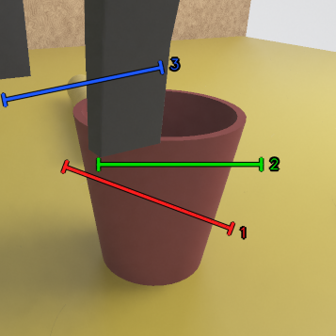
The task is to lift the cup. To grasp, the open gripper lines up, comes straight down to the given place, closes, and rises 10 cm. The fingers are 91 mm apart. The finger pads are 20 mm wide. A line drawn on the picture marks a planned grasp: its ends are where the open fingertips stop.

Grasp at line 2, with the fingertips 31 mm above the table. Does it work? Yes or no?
No
